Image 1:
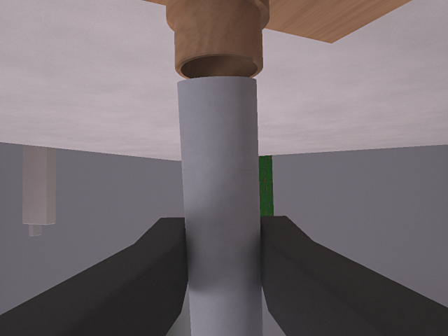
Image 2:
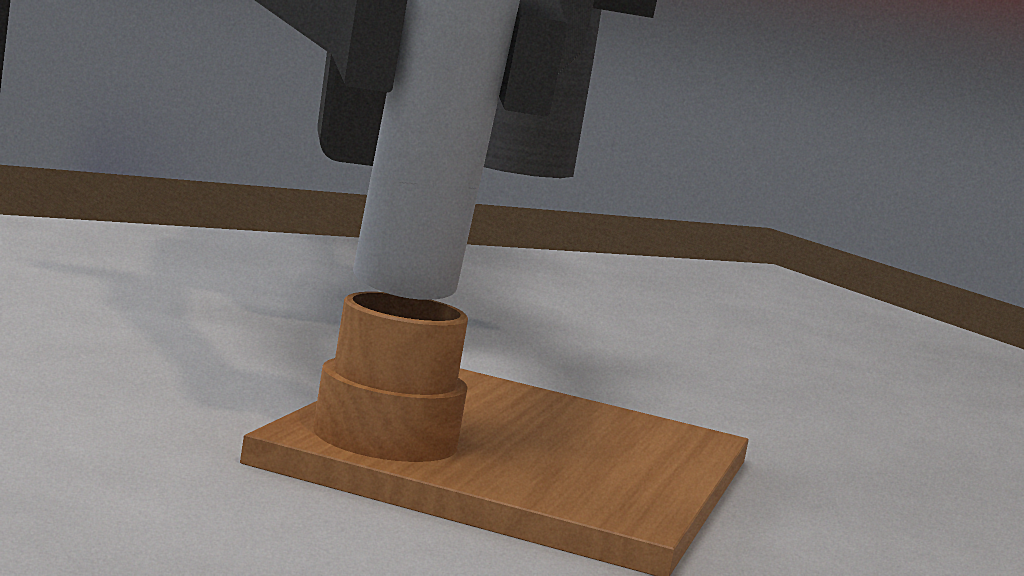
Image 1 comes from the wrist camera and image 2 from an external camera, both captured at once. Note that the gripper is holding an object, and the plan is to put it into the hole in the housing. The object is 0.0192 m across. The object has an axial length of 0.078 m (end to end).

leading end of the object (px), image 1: (216, 82)
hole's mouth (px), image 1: (219, 70)
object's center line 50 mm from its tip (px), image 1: (224, 276)
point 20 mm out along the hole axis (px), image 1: (221, 148)
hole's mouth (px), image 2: (406, 306)
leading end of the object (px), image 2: (405, 277)
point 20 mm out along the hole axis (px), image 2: (424, 197)
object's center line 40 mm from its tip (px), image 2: (448, 66)
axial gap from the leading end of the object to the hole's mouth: 4.4 mm
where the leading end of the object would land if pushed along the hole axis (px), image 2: (401, 301)
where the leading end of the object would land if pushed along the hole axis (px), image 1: (216, 64)
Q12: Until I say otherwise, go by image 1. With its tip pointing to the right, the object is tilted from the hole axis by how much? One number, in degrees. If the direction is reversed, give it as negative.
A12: -1
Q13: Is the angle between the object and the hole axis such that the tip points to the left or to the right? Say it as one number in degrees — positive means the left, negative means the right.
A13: 1
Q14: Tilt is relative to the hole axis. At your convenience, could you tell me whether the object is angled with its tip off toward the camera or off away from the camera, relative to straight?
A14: Toward
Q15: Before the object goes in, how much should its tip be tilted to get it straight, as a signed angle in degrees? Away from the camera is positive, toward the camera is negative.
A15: +10°
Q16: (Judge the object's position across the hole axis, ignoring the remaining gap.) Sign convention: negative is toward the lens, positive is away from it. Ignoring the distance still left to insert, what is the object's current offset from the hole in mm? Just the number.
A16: -4.3
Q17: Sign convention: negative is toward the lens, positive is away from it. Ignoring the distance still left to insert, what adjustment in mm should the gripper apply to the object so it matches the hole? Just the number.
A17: 4.3
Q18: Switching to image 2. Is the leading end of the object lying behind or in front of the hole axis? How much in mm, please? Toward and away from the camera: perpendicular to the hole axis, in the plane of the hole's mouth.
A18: behind, 4.2 mm
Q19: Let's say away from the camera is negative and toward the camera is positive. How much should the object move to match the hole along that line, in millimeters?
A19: +4.2 mm
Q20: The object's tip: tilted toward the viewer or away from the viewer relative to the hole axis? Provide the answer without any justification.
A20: away
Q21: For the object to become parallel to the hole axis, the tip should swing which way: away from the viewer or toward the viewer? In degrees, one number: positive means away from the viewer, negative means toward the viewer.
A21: -10
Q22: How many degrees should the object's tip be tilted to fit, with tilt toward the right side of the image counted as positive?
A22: 2°
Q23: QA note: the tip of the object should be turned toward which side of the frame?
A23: Right
